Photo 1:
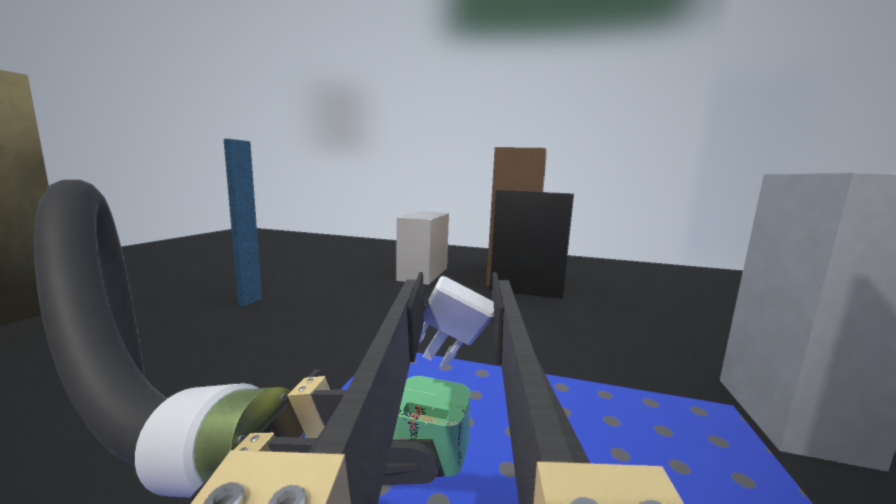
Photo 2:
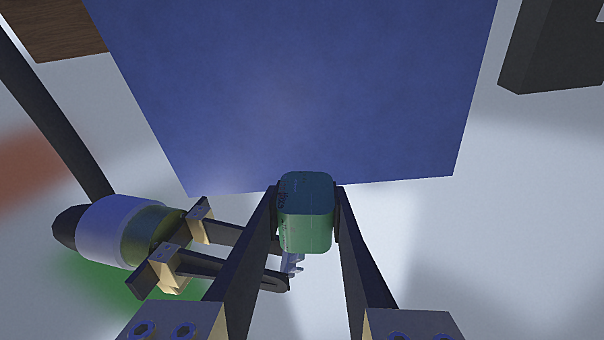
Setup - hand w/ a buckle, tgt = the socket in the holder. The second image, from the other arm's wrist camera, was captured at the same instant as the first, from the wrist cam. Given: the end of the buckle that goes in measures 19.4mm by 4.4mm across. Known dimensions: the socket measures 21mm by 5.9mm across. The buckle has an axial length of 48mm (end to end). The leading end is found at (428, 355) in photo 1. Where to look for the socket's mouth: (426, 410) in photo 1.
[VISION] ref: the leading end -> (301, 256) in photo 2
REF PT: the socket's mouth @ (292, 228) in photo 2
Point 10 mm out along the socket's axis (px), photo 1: (425, 392)
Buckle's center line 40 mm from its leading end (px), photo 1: (460, 306)
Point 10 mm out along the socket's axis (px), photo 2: (293, 239)
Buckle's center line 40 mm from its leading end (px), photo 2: (287, 262)
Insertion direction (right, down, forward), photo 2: [-0.02, -0.82, -0.58]
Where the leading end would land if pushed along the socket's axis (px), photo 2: (301, 229)
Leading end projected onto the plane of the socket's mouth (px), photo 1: (429, 402)
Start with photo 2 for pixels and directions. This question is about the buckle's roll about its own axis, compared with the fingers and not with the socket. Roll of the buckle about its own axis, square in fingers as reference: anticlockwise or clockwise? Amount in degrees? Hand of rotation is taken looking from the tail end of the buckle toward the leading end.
Clockwise, 17 degrees
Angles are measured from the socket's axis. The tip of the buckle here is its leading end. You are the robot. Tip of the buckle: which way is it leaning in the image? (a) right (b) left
a
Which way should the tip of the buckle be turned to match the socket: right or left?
Left
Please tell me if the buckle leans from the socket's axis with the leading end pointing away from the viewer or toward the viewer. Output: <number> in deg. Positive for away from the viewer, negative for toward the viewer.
-29
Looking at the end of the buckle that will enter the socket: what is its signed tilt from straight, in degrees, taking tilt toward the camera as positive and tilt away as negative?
29°
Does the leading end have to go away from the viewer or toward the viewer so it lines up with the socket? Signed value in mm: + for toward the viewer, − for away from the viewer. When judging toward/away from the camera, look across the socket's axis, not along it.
-0.6
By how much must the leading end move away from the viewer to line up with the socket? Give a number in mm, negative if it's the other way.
+0.6
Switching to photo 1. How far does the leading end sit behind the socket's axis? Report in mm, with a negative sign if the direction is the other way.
+4.8
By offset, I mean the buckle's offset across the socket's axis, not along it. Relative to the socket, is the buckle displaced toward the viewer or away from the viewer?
Away from the viewer
